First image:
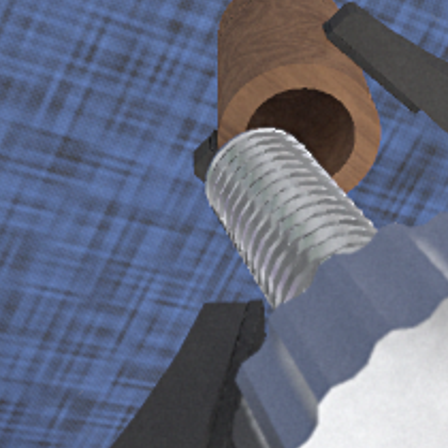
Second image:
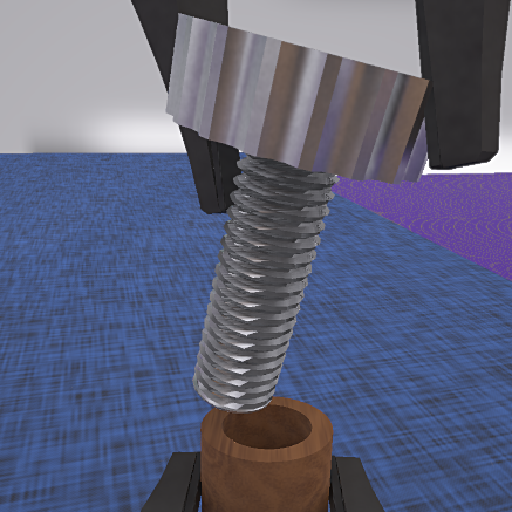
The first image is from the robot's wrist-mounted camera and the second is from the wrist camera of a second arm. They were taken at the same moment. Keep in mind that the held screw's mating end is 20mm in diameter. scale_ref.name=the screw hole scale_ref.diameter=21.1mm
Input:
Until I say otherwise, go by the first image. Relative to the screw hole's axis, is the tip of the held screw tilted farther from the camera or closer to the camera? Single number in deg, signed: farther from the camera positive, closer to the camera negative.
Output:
-1
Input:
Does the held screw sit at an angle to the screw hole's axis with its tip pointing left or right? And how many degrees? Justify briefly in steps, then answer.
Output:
Tip at x=255, y=174
50 mm back along its center line: x=376, y=338
If it were straight, that would be at x=271, y=361
The difference has a component of 107.9 px right
At about 7.47 px/mm, that's 107.9 / 7.47 = 14.4 mm
Its tail end leans asin(14.4 / 50) = 17° that way, so its tip points left
Answer: 17 degrees left
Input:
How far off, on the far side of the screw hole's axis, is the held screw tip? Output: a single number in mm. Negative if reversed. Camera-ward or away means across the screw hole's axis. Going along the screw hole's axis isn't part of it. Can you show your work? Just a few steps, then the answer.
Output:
The first image: tip at x=255, y=174, screw hole at x=300, y=138
The second image: tip at x=233, y=388, screw hole at x=267, y=424
Let g be the gap along the axis, d the offset away from the first image's camera, and s the offset to the right in the first image
s ≈ -9.0 mm
In the first image it looks 4.9 mm out along the axis: 0.47 g + 0.88 d + 0.05 s = 4.9
In the second image it looks 8.3 mm out along the axis: 0.88 g - 0.37 d - 0.31 s = 8.3
Solving: g = 7.2 mm, d = 2.2 mm
Answer: 2.2
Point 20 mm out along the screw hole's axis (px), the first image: x=310, y=192
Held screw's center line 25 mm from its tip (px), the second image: x=256, y=296
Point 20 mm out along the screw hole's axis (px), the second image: x=269, y=344
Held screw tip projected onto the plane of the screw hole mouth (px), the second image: x=232, y=415
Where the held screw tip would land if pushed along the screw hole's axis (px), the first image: x=254, y=155
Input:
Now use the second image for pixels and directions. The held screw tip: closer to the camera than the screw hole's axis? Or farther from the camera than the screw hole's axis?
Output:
Farther
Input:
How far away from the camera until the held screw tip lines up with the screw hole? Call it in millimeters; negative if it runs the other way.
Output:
-4.4
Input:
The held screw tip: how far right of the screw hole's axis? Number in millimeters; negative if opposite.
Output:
-8.2
